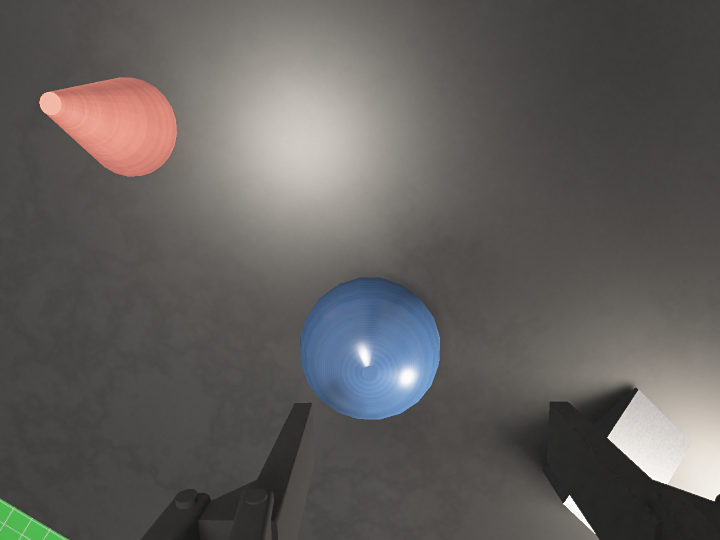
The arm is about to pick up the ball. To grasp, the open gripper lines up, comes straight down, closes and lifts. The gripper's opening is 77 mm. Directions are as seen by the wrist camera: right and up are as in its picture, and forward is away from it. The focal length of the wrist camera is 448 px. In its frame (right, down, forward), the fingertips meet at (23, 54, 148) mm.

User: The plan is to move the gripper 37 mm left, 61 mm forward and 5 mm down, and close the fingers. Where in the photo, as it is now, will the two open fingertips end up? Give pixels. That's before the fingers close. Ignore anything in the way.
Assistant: (247, 396) and (412, 395)

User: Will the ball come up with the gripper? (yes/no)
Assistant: no
